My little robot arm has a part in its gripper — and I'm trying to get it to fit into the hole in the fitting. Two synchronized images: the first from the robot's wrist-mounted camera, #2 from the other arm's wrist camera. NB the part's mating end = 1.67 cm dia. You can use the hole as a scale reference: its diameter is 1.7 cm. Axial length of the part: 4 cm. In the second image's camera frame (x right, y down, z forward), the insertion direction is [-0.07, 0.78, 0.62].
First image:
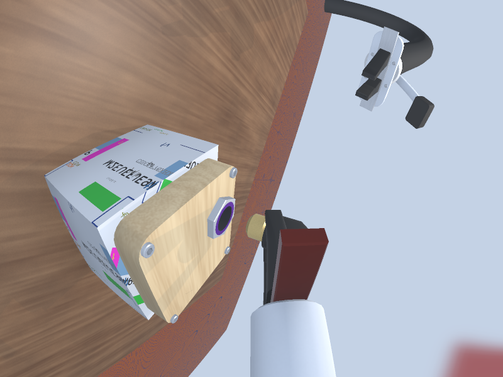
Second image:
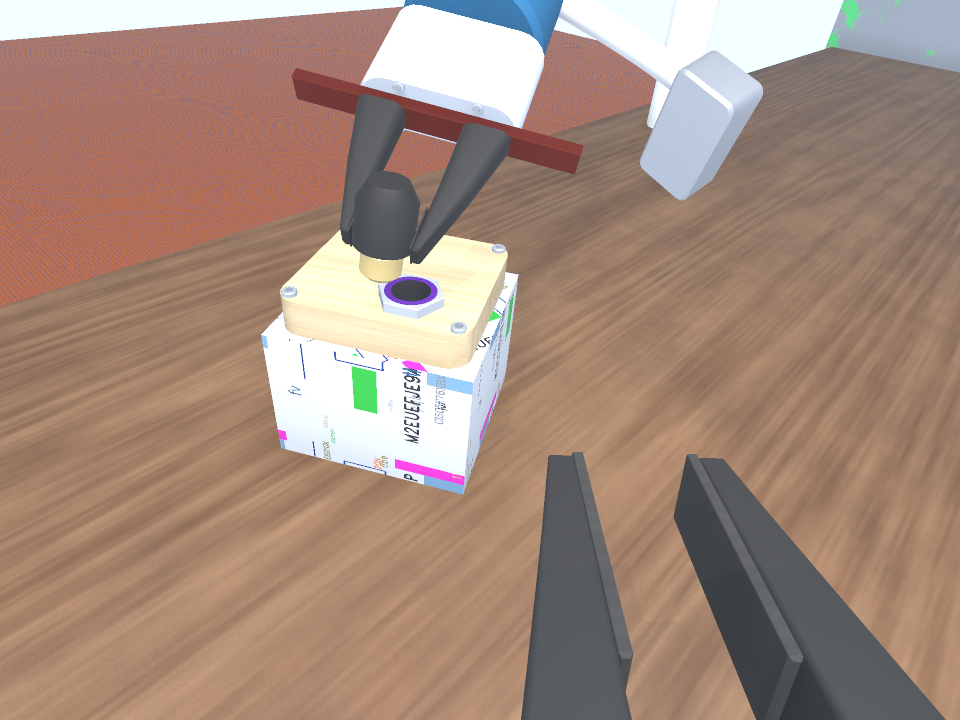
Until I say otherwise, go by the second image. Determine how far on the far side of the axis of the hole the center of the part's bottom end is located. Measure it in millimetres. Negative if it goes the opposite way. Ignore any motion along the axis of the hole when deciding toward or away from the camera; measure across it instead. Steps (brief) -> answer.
The second image: leading end at (379,275), hole at (410,290)
The first image: leading end at (249,224), hole at (225,218)
Let g be the gap along the axis, d the offset away from the second image's camera, and s the offset to the right in the second image
s ≈ -12.5 mm
In the second image it looks 5.8 mm out along the axis: 0.85 g + 0.53 d + 0.01 s = 5.8
In the first image it looks -3.0 mm across the axis (down is positive): 0.92 d - 0.38 s = -3.0
Solving: g = 12.2 mm, d = -8.4 mm
Answer: -8.4
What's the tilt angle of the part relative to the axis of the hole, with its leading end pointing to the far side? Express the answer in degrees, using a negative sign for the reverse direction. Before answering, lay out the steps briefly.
Leading end at (379,275)
30 mm back along its center line: (387,205)
If it were straight, that would be at (378,203)
The difference has a component of 1.1 px to the near side
At about 1.16 px/mm, that's 1.1 / 1.16 = 0.9 mm
Its rear end leans asin(0.9 / 30) = 2° that way, so its leading end points to the far side
Answer: +2
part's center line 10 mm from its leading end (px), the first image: (263,228)
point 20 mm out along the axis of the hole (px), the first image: (253,231)
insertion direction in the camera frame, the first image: [-0.90, -0.33, 0.29]
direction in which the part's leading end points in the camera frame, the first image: [-0.90, -0.24, 0.36]
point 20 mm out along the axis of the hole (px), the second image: (411,247)
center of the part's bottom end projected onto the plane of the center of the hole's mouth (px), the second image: (380,301)
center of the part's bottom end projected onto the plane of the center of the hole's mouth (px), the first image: (233,217)
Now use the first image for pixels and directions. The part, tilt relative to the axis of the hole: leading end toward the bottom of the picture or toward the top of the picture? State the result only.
down
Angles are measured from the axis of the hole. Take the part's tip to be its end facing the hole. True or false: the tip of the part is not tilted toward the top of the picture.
True
